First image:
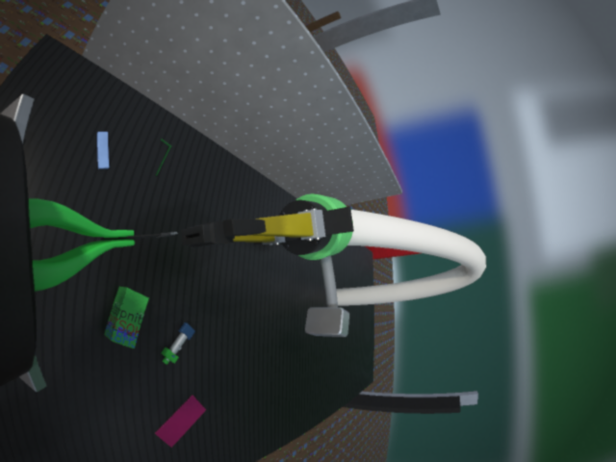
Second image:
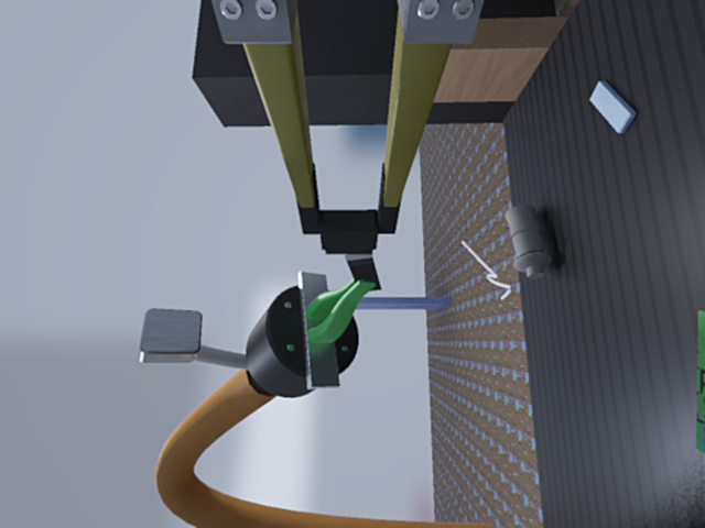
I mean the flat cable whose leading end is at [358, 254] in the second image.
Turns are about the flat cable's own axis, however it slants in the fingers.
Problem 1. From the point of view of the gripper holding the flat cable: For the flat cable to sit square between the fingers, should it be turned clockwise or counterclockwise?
Clockwise
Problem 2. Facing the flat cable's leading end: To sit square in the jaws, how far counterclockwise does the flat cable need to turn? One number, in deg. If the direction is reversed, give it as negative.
7.0
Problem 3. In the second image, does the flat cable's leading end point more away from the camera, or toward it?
Toward
